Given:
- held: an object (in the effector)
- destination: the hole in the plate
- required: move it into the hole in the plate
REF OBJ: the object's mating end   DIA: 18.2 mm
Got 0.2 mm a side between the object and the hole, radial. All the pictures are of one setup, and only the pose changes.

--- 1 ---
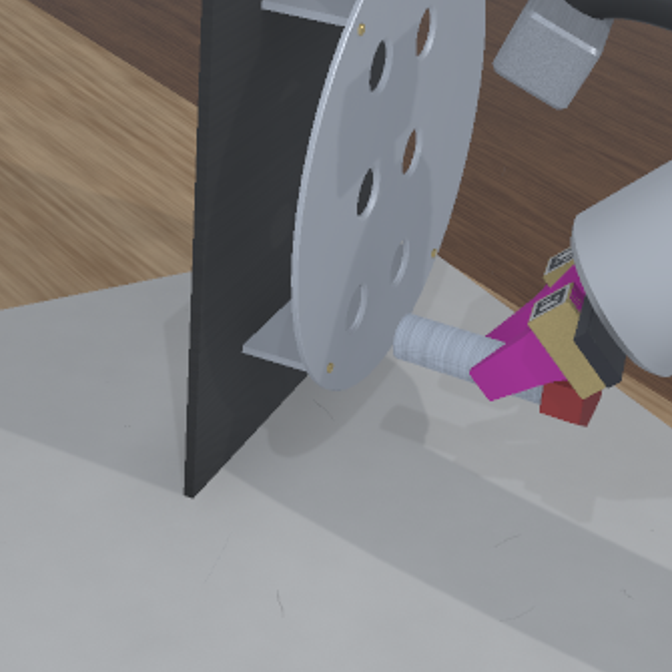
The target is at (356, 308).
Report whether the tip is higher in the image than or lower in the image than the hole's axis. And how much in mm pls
5.2 mm lower
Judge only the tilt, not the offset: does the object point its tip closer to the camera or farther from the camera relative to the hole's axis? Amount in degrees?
5° farther
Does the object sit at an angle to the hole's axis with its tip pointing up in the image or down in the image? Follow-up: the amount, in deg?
2° up
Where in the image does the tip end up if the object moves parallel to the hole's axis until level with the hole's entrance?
(356, 322)

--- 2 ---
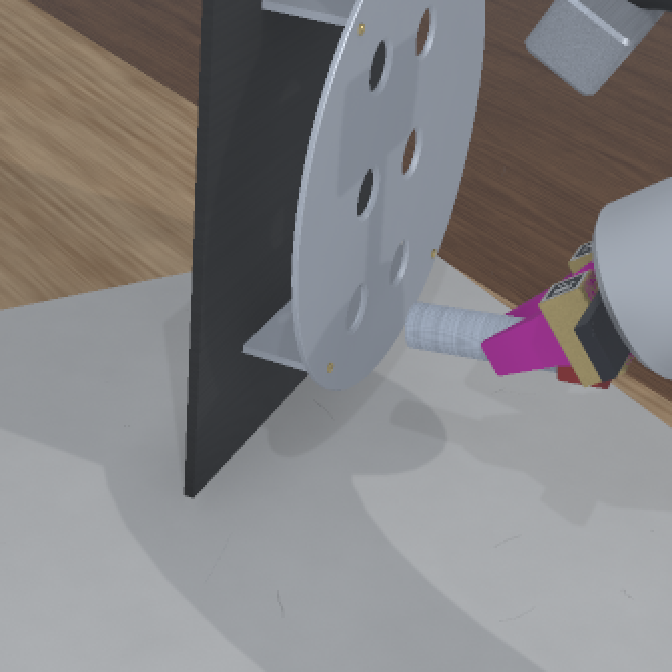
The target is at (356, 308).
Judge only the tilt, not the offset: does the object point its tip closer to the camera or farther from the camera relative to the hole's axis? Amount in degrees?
9° farther
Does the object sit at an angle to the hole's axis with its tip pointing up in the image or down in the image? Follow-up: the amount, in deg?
6° down
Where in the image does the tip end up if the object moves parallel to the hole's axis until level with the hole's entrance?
(360, 309)

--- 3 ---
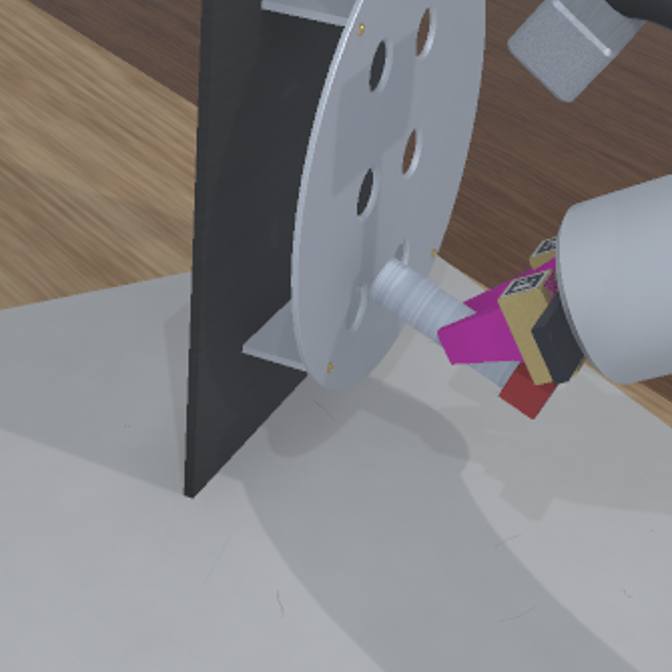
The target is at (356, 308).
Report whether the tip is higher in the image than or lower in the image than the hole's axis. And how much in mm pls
14.2 mm higher
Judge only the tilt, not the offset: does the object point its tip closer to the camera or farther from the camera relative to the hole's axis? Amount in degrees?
8° closer
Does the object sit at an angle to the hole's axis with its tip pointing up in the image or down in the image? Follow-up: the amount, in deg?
18° up
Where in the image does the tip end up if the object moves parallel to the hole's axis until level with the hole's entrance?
(360, 271)

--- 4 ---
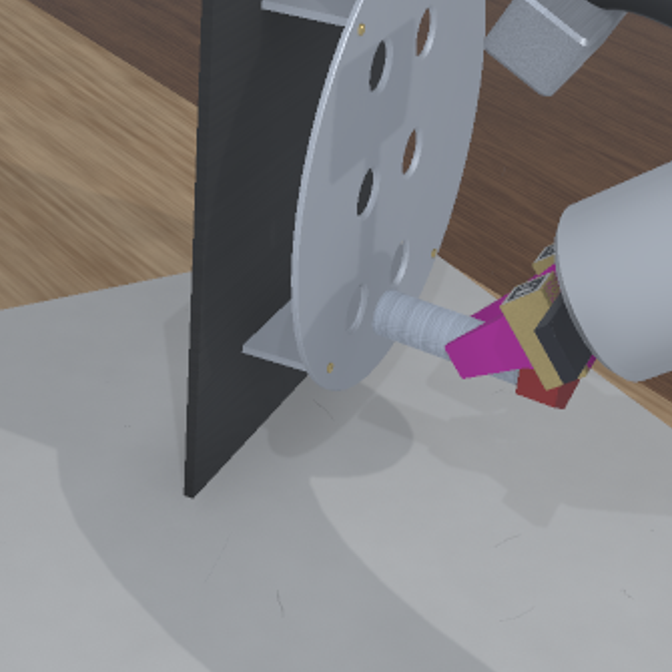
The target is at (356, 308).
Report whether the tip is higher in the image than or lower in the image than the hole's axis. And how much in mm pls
1.7 mm higher
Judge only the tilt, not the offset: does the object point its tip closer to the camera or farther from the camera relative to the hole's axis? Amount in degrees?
7° farther
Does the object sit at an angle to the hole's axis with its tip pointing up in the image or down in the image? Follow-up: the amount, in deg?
4° up
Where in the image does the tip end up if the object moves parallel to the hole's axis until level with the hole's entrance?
(356, 304)

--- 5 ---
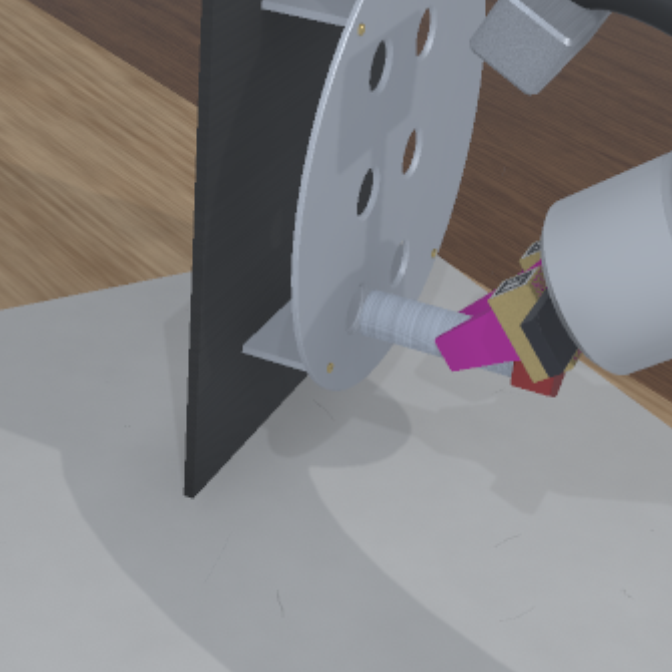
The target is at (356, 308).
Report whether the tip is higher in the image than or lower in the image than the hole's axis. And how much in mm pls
0.0 mm
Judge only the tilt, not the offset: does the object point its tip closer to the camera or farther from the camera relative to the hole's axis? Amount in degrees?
0°
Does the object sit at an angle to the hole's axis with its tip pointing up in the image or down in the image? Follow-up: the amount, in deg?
0°
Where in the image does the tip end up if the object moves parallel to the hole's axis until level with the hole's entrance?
(356, 308)

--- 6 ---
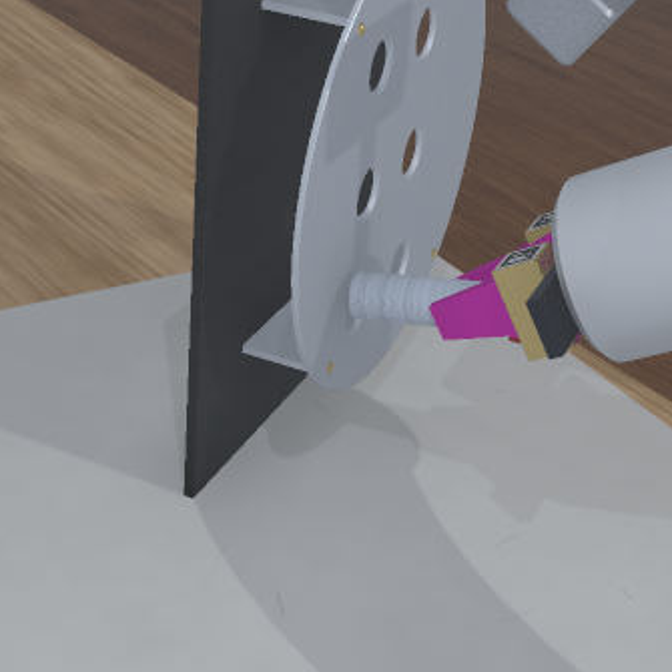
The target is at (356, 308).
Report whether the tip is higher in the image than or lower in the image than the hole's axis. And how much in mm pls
5.2 mm higher
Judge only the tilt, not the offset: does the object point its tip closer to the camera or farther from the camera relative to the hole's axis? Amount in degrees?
5° farther
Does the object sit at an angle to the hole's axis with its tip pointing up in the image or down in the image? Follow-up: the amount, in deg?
9° down
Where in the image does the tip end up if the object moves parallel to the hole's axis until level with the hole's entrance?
(347, 292)

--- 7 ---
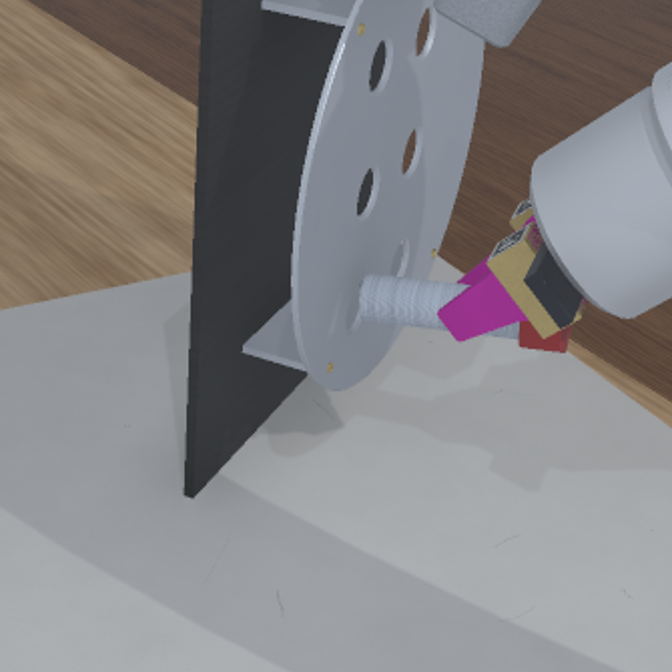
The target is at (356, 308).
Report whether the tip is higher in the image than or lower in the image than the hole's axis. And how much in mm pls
5.4 mm higher
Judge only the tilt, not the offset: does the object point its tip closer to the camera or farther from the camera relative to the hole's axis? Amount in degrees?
1° closer
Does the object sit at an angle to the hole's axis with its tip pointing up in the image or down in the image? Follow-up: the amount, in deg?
8° down
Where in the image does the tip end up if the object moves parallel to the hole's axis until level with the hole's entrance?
(357, 294)

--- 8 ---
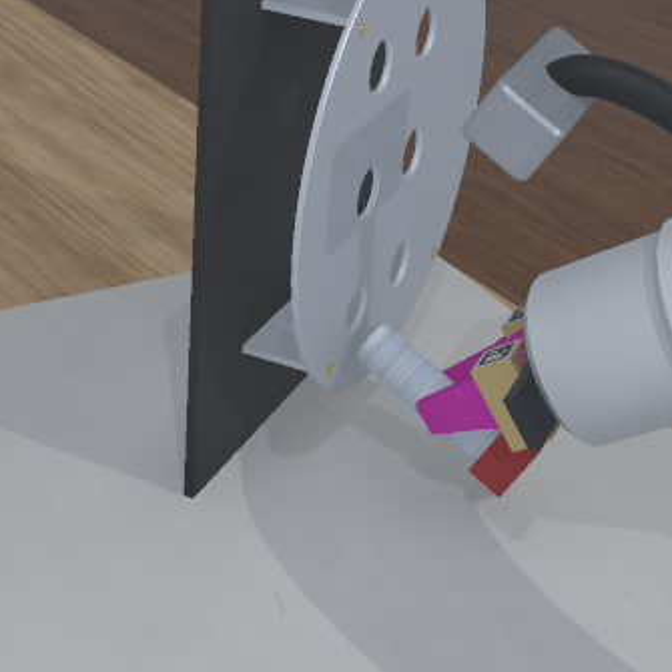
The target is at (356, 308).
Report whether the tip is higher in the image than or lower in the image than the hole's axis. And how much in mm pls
10.2 mm lower
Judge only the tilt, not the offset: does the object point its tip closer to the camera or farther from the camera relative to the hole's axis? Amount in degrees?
8° closer
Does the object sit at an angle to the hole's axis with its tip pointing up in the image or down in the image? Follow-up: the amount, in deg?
25° up
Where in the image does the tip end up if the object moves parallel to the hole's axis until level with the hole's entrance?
(354, 335)
